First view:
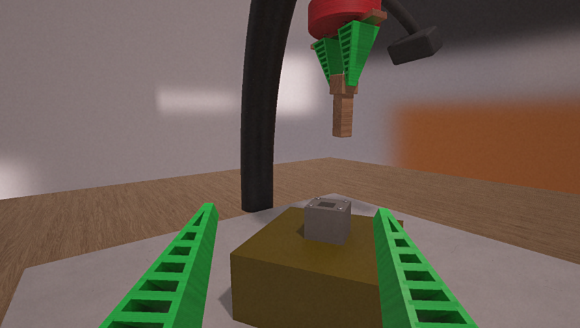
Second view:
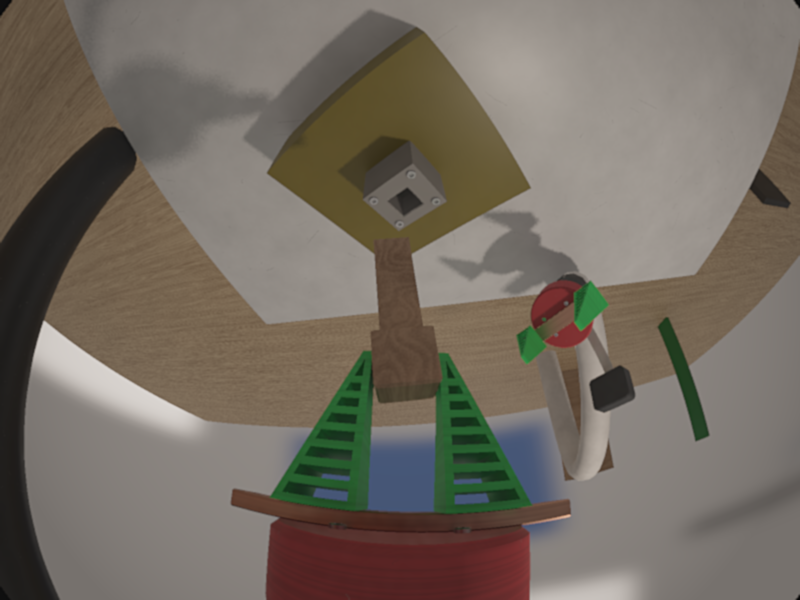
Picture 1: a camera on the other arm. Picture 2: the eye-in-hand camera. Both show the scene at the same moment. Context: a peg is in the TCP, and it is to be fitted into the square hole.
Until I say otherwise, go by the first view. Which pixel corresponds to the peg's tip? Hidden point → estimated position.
[342, 136]

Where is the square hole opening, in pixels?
[326, 204]

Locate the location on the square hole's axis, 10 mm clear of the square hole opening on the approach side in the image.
[326, 195]

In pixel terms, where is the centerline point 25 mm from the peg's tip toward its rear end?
[342, 114]

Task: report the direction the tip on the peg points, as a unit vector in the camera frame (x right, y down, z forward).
[0.01, 0.97, 0.24]

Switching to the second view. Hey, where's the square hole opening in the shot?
[405, 202]

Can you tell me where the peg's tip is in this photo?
[391, 248]

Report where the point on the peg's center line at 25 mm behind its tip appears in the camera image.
[396, 292]

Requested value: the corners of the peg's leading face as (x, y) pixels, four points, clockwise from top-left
[375, 239], [406, 237], [405, 257], [377, 259]

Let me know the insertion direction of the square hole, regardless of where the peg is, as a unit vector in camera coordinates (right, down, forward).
[-0.03, -0.81, 0.58]

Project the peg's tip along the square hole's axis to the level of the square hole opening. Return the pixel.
[390, 169]

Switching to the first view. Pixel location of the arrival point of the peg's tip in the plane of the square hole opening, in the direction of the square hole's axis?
[340, 198]

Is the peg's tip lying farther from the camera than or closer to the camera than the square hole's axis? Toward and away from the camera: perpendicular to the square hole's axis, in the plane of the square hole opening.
Farther

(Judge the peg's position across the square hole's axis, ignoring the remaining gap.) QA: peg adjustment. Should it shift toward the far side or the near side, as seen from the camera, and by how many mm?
Near side, 24.3 mm

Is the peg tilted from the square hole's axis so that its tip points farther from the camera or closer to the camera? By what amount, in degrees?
5 degrees farther

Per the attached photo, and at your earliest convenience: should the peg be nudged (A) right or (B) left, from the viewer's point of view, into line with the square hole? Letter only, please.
B

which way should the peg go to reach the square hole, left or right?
left
